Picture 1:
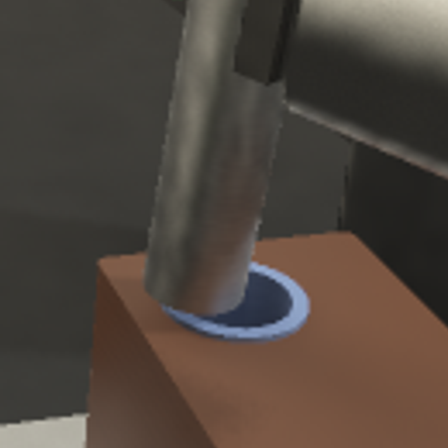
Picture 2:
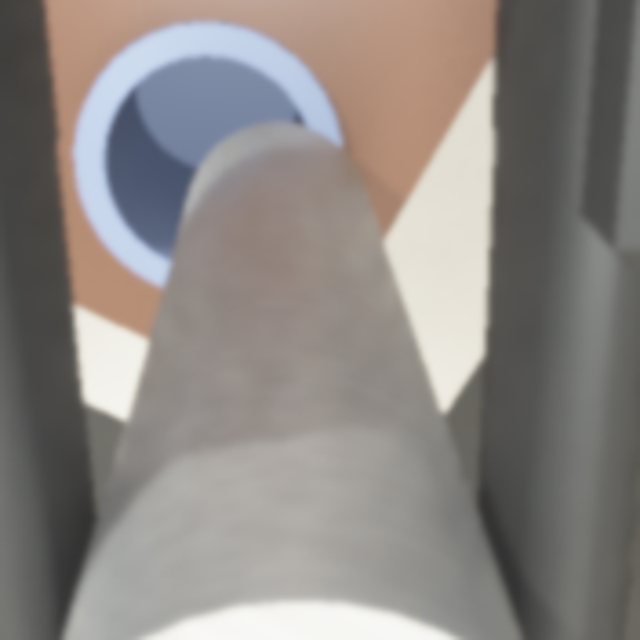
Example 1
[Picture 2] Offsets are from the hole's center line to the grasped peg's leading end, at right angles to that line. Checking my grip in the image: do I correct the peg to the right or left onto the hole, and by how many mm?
Left, 7.4 mm
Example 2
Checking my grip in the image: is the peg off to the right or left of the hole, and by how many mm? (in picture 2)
Right, 7.4 mm
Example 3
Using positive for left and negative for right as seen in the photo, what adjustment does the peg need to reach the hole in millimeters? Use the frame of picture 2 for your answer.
+7.4 mm
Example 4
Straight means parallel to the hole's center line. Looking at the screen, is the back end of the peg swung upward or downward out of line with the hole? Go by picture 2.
upward
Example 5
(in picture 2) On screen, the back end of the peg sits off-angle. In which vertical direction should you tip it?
Down
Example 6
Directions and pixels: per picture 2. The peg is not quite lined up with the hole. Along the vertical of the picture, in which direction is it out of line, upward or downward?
Downward
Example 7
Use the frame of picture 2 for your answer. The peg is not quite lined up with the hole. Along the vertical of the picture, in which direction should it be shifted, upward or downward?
Upward
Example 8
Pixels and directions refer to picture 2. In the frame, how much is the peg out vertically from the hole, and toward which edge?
4.6 mm, toward the bottom edge
